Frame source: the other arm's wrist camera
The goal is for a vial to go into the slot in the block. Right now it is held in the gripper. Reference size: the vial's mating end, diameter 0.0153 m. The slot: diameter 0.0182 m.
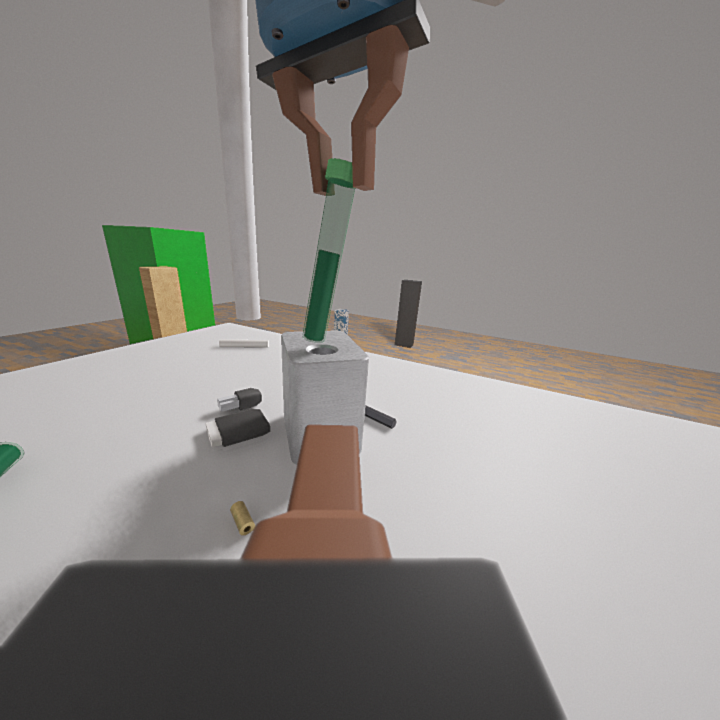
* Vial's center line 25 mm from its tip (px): (320, 302)
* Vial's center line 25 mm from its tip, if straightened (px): (313, 301)

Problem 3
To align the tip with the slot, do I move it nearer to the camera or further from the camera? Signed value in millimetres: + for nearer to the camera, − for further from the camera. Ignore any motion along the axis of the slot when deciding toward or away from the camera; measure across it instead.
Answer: -0.1
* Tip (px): (313, 339)

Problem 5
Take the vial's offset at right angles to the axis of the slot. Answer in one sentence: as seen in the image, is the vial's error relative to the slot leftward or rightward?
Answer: Its error is leftward.

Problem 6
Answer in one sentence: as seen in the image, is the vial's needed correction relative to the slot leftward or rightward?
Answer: Its needed correction is rightward.
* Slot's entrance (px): (322, 349)
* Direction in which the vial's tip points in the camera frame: [-0.23, 0.91, 0.34]
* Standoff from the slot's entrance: 6.9 mm

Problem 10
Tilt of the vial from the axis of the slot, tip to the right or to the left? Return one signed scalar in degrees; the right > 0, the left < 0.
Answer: -10

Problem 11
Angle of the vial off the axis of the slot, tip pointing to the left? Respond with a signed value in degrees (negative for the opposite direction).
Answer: 10
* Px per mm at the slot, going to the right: 1.5
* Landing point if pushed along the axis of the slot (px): (313, 349)
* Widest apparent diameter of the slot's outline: 27 px
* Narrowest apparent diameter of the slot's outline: 9 px
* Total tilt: 10°
